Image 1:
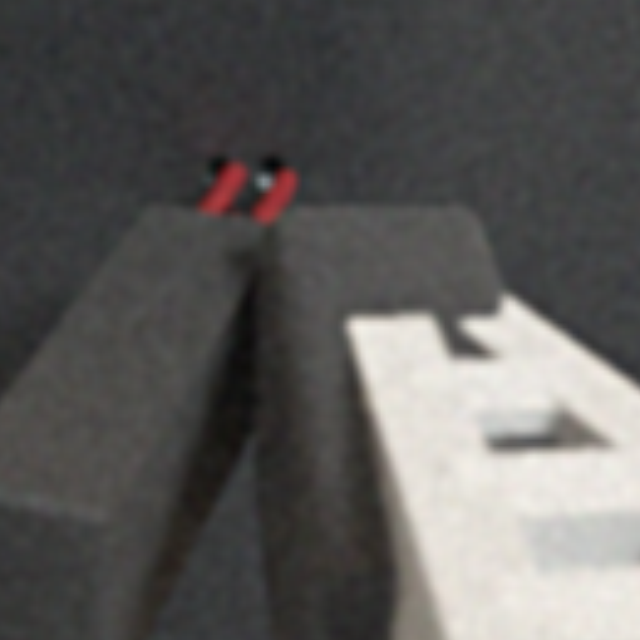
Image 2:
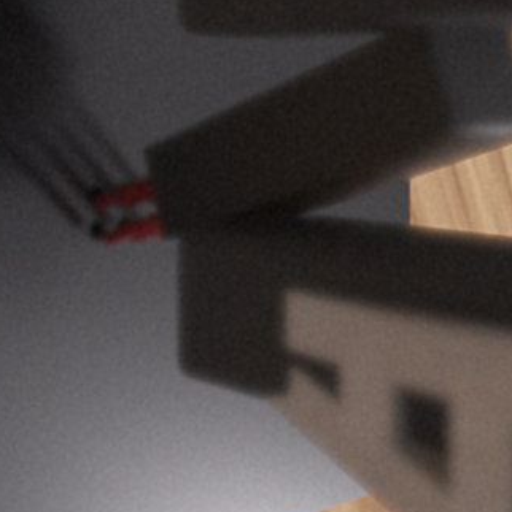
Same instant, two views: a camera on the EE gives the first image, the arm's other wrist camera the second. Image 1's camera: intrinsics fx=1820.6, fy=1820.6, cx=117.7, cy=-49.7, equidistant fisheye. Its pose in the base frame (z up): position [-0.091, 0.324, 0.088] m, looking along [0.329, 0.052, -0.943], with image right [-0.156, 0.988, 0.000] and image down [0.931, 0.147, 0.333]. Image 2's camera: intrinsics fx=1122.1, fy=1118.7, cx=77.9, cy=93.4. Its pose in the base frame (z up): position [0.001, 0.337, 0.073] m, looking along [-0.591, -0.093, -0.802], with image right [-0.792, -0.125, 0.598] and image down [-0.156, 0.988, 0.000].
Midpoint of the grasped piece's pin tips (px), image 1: [258, 224]
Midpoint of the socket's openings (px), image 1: [244, 216]
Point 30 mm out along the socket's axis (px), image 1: [297, 618]
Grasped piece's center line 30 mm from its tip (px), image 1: [28, 595]
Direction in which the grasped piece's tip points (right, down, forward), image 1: [0.33, -0.30, 0.89]
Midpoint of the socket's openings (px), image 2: [124, 209]
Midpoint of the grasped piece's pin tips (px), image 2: [131, 218]
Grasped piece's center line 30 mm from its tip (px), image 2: [483, 77]
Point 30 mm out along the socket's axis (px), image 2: [494, 257]
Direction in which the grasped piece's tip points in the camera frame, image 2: [-0.57, 0.33, 0.75]
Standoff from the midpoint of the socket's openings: 0.08 cm
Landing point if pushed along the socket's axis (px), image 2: [124, 217]
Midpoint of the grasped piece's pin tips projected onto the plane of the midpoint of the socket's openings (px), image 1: [257, 216]

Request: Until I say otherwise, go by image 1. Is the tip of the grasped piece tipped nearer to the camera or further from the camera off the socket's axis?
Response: Further

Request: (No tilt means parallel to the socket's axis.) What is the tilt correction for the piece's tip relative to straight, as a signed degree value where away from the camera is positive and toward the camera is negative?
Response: -4°

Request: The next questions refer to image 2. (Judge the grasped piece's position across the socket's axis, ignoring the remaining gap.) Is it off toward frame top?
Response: No

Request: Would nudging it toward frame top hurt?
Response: No

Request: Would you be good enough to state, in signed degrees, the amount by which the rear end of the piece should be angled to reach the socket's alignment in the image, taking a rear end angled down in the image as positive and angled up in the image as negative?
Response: +19°

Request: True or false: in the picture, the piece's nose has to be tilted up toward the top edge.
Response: True
